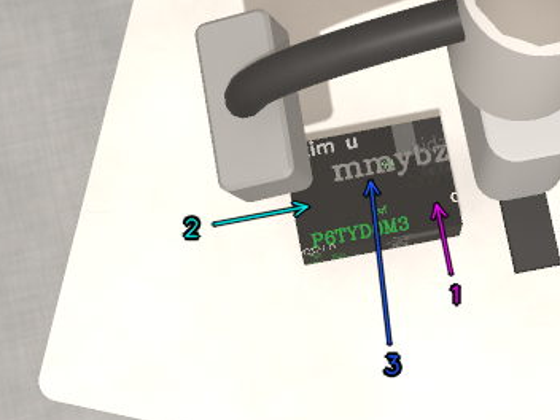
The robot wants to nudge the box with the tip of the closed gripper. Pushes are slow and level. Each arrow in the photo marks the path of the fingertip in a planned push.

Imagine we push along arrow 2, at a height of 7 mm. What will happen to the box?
It slides along with almost no turn.

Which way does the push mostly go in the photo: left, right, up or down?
right

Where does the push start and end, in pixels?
From (214, 224) to (307, 206)
